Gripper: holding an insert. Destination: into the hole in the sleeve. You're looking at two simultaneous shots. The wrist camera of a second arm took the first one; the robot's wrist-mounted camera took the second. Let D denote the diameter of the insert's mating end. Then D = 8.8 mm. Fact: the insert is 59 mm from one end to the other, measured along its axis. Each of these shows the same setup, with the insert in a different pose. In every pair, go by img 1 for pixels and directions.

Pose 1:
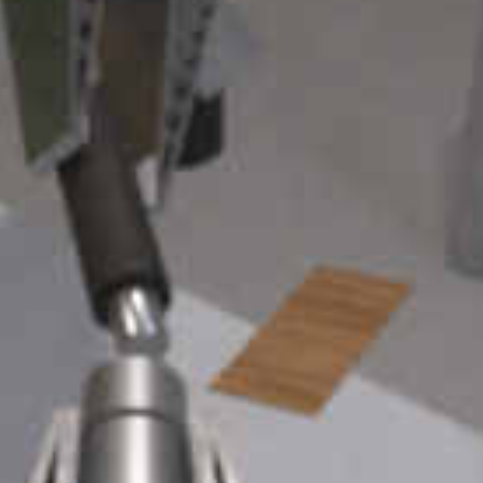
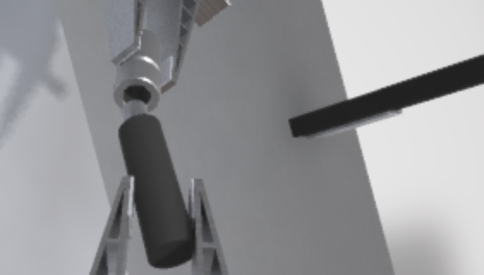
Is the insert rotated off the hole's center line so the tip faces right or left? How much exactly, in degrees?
12° right

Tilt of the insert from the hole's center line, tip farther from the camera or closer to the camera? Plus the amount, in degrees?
8° farther

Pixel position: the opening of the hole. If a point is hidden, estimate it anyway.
[134, 393]

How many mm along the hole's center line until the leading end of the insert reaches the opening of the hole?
9.0 mm

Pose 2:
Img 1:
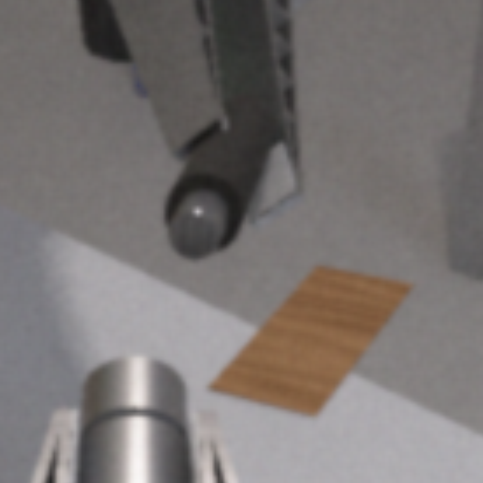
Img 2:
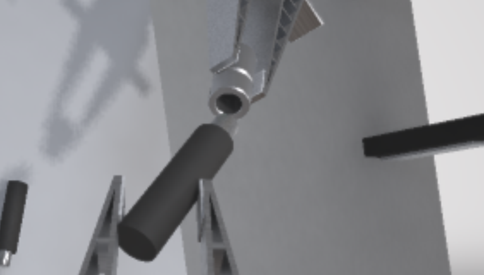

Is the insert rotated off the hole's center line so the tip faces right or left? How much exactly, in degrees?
12° left

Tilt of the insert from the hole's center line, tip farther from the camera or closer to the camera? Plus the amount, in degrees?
15° closer

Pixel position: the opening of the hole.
[134, 393]

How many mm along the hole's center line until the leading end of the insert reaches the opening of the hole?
27.6 mm

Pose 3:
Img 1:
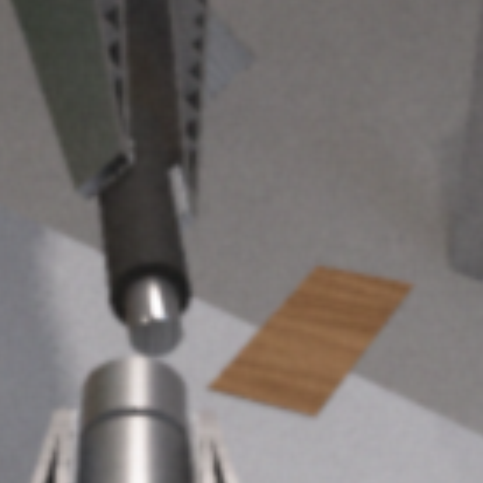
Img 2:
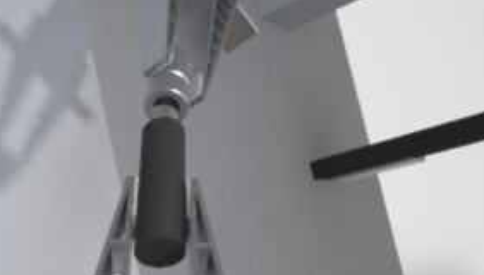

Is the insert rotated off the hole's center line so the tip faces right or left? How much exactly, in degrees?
5° right

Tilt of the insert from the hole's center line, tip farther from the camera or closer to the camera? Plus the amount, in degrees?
0°

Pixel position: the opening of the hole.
[134, 393]

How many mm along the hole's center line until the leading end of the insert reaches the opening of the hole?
9.7 mm

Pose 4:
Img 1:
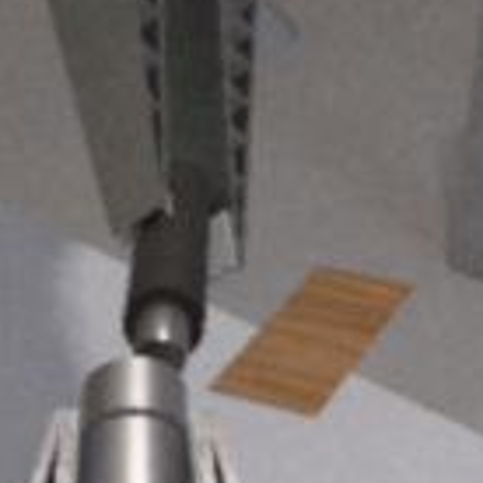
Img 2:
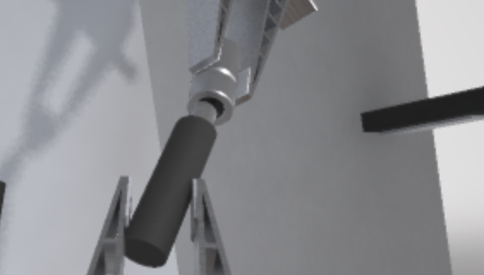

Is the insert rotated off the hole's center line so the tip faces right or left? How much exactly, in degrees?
4° left

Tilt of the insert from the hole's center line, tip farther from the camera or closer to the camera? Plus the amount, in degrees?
9° closer

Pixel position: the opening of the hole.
[134, 393]

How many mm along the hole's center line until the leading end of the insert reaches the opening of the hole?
5.8 mm

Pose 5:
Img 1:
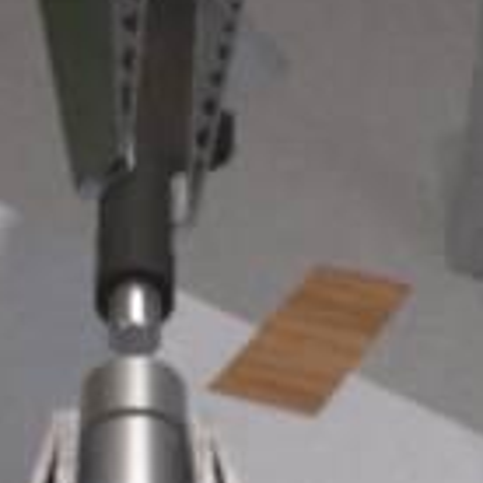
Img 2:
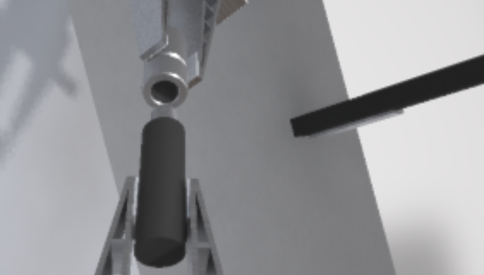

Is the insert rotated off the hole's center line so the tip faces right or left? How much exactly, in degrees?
0°

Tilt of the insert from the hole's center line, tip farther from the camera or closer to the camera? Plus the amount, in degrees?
0°

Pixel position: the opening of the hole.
[134, 393]

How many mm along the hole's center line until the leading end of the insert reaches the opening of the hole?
11.8 mm

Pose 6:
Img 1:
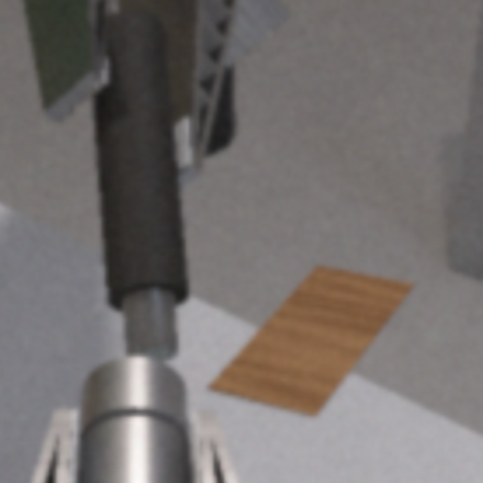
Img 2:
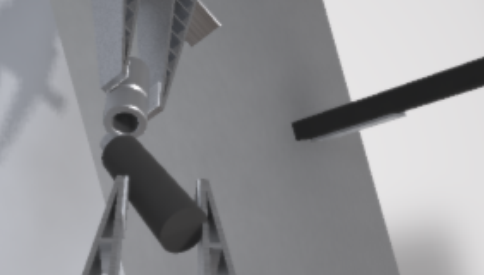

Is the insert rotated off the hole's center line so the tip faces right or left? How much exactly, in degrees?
4° right

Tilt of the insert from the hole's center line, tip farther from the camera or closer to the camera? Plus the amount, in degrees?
29° farther

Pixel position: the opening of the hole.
[134, 393]

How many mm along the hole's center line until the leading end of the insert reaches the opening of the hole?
11.1 mm
